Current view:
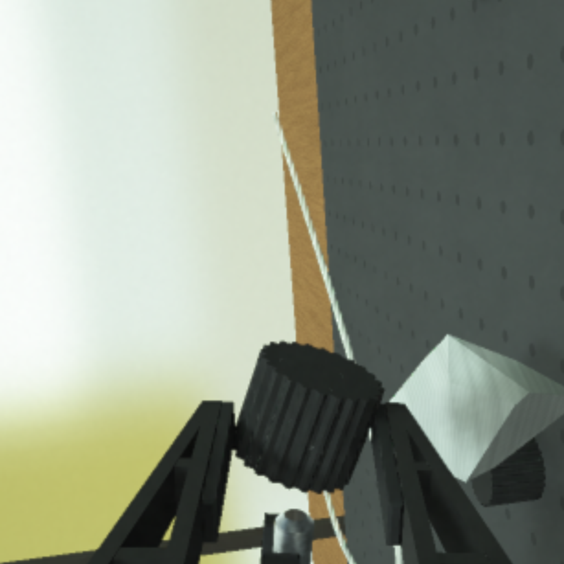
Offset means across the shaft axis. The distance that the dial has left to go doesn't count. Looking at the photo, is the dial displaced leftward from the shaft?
Yes
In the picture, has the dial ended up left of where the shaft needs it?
Yes
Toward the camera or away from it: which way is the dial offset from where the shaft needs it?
Toward
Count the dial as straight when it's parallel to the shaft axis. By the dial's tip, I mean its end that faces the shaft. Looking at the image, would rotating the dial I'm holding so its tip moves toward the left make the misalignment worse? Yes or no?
Yes
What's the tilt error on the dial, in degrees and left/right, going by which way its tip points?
14.0° left
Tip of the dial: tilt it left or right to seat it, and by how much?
Right by 14.0°
